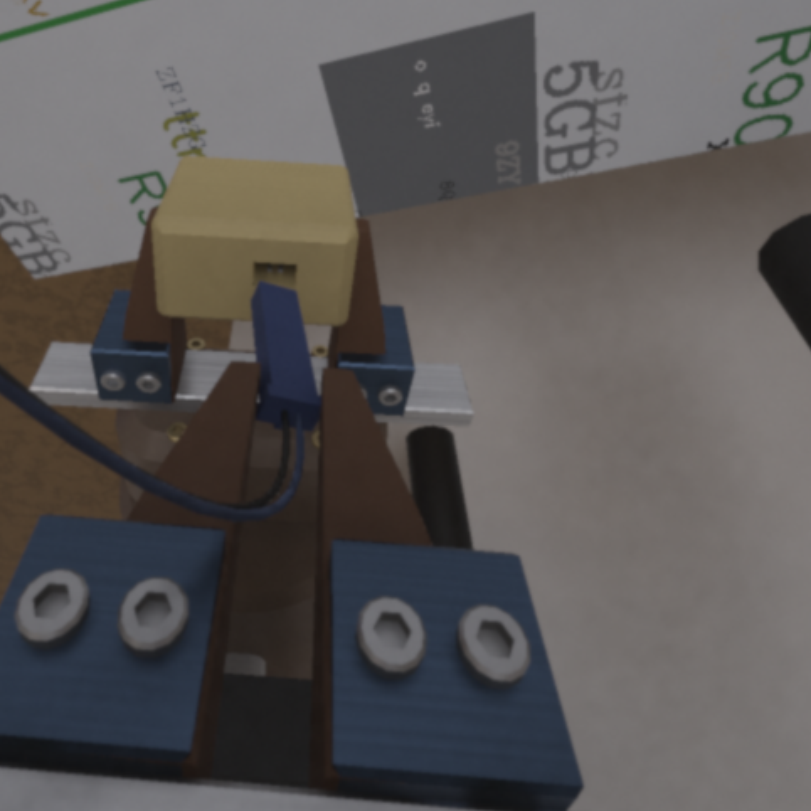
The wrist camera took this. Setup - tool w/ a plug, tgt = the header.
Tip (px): (273, 294)
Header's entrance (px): (274, 275)
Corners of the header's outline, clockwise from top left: (253, 261), (297, 264), (295, 288), (252, 286)
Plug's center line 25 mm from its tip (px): (289, 400)
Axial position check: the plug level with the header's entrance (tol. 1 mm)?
No
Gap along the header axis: 3.5 mm
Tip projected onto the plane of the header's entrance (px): (274, 283)
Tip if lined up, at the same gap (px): (273, 286)
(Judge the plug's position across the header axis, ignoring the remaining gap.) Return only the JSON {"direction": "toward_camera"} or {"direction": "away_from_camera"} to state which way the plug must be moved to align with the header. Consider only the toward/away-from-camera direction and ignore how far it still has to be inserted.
{"direction": "toward_camera"}
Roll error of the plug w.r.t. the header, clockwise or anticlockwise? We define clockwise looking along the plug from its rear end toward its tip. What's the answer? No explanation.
Clockwise
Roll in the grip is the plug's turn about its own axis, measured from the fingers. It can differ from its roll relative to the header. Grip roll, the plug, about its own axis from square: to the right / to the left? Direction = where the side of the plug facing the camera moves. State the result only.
Right
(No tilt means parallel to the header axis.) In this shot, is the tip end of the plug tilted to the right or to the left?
It's tilted to the left.
